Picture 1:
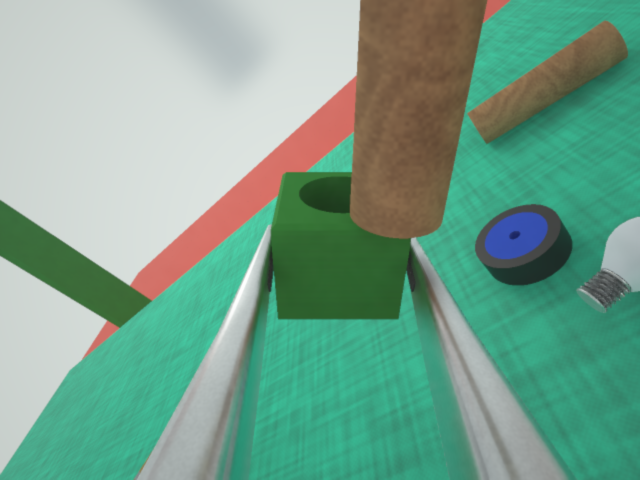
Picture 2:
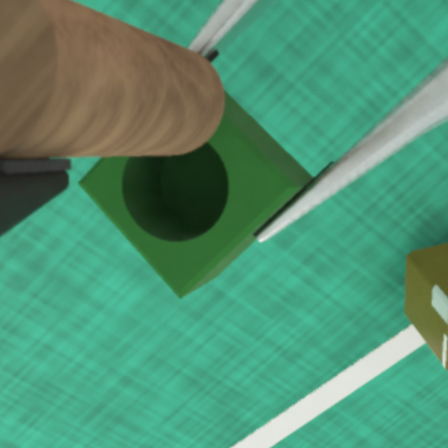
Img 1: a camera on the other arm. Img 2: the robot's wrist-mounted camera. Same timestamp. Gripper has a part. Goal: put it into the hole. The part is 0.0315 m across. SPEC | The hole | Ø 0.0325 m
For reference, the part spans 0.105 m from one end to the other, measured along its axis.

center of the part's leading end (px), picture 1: [395, 214]
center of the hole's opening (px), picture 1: [341, 193]
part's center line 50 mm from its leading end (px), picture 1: [415, 53]
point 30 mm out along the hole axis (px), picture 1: [343, 113]
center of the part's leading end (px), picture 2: [171, 101]
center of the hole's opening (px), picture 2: [173, 186]
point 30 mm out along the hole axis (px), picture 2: [137, 191]
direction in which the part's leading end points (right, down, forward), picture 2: [0.42, 0.00, 0.91]
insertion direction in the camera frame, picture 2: [0.42, 0.00, 0.91]
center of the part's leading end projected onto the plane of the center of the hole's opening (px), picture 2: [171, 101]
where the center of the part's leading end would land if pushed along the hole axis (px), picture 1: [395, 214]

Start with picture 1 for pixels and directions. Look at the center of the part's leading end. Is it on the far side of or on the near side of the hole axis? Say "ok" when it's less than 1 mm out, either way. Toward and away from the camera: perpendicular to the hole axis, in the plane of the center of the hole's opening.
near side

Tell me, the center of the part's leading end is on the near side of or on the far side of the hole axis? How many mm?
near side, 14.4 mm

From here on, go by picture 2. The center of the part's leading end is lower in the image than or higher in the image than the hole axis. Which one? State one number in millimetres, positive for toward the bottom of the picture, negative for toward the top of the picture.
-24.7

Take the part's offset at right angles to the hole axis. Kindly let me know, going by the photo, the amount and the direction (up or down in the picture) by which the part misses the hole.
Up, 24.7 mm
